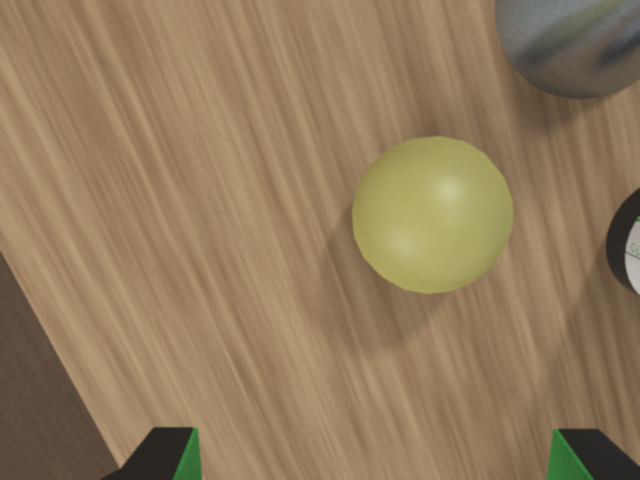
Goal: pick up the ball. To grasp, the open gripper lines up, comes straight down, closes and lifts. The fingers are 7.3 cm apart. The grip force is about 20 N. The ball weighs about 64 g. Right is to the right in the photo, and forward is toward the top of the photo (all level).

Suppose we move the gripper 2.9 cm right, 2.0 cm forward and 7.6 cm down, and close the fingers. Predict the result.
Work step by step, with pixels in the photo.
Open fingertips: (333, 255) and (542, 255)
Their height above the table: 4.8 cm
Way in: clear.
The fingers overlap it by 1.1 cm from their tips.
They meet a corner or a slope.
That's too steep for friction to hold.
Answer: It slips out of the fingers as they lift.

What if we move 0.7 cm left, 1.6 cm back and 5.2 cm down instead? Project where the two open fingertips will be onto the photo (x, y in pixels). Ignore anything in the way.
(221, 385) and (448, 386)

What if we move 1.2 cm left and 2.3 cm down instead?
(174, 391) and (459, 392)

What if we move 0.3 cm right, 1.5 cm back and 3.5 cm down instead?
(243, 413) and (496, 414)

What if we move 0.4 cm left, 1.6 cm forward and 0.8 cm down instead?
(187, 367) and (524, 367)

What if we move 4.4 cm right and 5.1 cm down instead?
(382, 341) and (619, 342)

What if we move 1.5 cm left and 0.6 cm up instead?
(117, 475) and (486, 477)
